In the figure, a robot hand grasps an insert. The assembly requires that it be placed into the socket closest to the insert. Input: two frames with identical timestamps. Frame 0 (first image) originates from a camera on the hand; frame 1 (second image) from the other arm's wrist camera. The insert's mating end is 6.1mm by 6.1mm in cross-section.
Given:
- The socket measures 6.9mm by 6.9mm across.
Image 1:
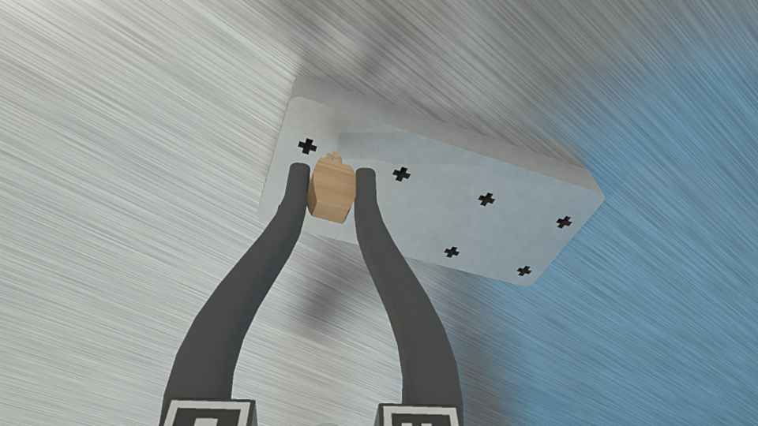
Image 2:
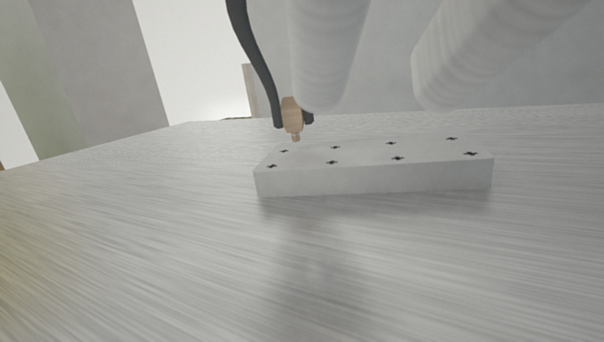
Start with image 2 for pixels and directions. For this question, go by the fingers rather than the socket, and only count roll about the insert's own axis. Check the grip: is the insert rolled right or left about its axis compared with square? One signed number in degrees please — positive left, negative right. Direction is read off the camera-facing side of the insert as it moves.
14
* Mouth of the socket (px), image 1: (307, 146)
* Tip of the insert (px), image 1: (333, 156)
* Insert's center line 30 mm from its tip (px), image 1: (330, 207)
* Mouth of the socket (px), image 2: (284, 151)
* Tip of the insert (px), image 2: (296, 141)
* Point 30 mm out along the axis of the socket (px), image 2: (277, 110)
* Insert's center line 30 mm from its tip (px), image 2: (290, 100)
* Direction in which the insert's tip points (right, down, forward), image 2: [0.13, 0.93, 0.34]
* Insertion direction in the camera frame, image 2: [0.13, 0.93, 0.34]
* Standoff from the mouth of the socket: 5.9 mm
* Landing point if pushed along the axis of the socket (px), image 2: (297, 149)
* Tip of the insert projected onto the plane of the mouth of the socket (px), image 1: (334, 147)
